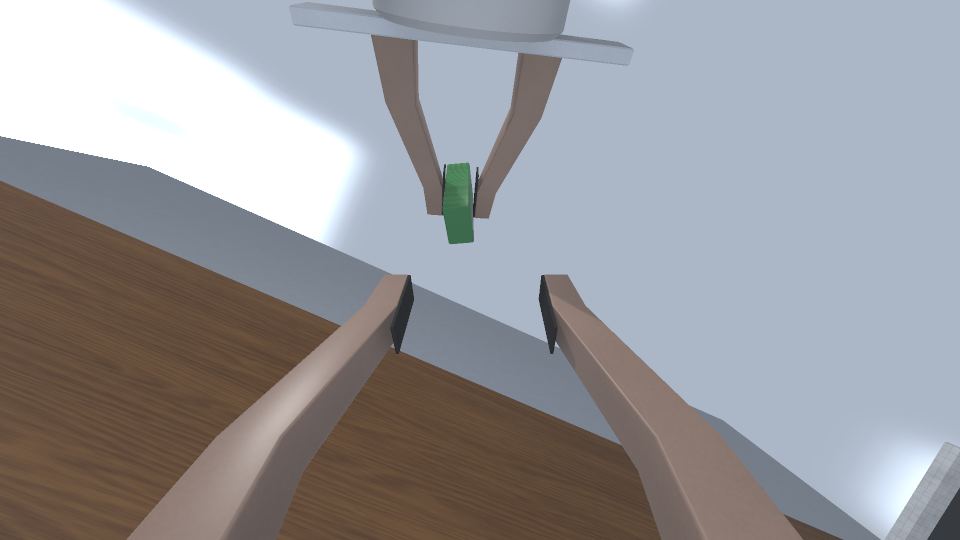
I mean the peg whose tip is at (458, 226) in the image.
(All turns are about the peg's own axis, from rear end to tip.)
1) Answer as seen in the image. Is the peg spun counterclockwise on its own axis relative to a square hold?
Yes
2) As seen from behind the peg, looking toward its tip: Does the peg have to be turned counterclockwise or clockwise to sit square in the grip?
Counterclockwise
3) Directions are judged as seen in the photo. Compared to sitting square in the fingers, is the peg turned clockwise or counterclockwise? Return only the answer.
Counterclockwise
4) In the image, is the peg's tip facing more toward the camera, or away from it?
Toward
